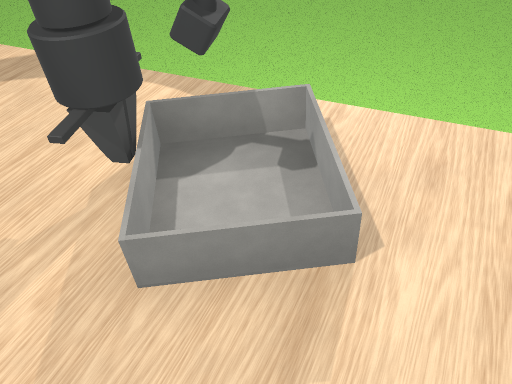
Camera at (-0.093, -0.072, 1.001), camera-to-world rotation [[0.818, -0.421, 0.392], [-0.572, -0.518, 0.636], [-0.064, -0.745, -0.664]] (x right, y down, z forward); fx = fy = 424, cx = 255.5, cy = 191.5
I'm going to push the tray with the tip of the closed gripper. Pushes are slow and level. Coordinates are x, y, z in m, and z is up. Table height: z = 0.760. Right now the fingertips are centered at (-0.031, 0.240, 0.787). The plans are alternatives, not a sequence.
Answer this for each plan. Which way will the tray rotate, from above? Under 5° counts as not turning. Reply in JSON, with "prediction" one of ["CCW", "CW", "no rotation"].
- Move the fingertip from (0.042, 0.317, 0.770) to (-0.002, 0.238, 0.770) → {"prediction": "CCW"}
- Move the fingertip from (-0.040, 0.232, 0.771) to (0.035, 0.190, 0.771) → {"prediction": "CW"}
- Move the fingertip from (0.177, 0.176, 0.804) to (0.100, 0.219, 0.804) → {"prediction": "CCW"}
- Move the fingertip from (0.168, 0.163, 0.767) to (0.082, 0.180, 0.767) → {"prediction": "CCW"}
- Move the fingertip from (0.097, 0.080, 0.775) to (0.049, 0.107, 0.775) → {"prediction": "CW"}
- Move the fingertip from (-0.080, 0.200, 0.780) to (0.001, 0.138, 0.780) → {"prediction": "CCW"}
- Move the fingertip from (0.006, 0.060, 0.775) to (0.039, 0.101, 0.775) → {"prediction": "CCW"}
